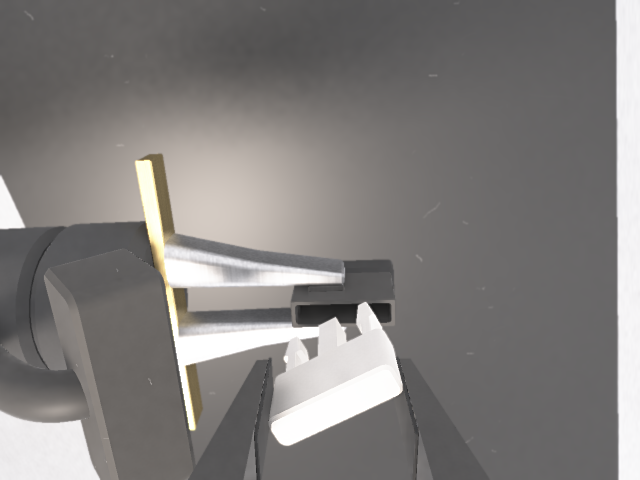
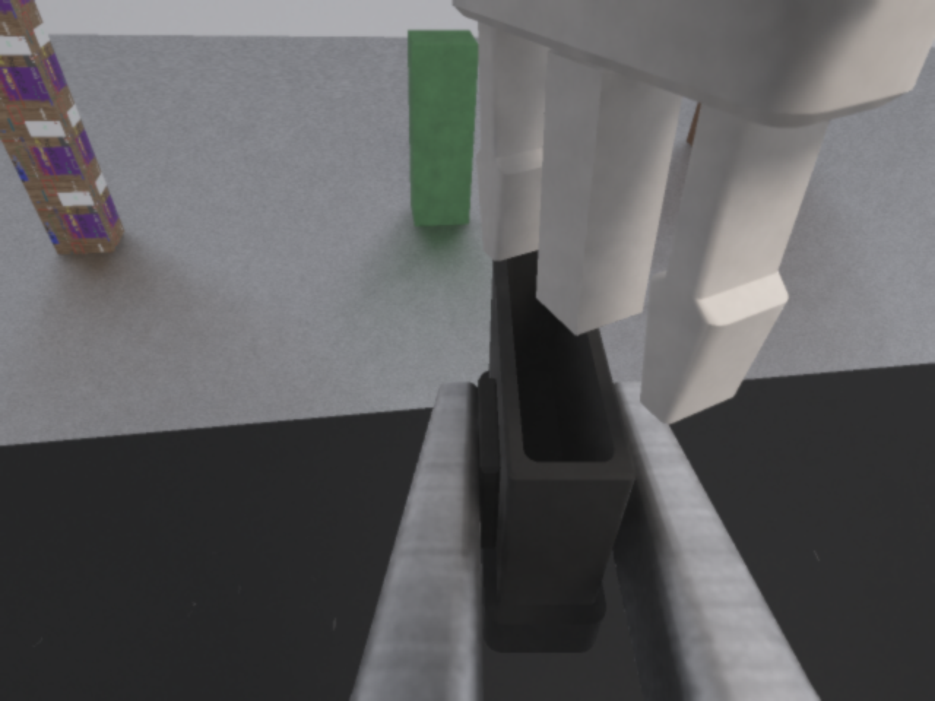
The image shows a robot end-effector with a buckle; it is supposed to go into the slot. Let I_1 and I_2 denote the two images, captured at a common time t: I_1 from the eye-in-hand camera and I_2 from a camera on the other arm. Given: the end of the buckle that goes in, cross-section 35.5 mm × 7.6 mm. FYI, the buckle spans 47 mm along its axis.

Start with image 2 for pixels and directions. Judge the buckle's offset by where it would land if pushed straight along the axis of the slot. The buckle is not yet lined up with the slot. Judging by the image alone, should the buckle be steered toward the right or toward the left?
Toward the left

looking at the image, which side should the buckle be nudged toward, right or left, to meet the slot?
left

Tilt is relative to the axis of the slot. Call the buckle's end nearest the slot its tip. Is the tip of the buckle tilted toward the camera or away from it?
toward

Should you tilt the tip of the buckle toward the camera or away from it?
away

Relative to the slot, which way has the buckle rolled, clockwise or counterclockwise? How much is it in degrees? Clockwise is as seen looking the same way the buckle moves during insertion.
counterclockwise, 26°

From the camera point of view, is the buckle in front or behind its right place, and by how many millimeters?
In front, 3.4 mm

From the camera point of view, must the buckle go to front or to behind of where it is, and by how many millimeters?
To behind, 3.4 mm

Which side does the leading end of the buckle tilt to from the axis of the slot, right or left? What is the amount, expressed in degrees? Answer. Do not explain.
right, 3°

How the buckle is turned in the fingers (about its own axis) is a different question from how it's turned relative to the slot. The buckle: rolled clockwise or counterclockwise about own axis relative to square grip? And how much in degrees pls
counterclockwise, 28°
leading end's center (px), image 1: (332, 329)
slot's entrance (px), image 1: (343, 313)
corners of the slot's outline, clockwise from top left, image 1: (294, 305), (391, 302), (391, 322), (296, 324)
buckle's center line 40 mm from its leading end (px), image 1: (334, 393)
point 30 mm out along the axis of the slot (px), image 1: (342, 358)
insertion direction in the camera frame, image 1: [0.05, -0.34, 0.94]
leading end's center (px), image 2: (587, 308)
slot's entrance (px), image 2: (549, 331)
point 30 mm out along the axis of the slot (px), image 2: (586, 38)
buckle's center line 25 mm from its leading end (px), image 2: (619, 28)
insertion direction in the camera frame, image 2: [0.00, 0.74, 0.67]
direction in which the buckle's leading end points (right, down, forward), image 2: [0.04, 0.77, 0.64]
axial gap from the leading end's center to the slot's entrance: 6.4 mm
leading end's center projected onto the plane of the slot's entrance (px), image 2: (579, 355)
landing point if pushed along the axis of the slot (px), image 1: (332, 320)

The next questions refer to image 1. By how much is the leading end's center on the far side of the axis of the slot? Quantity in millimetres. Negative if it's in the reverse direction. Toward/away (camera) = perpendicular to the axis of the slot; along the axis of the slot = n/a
3.0

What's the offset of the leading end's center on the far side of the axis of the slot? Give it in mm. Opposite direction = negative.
3.0
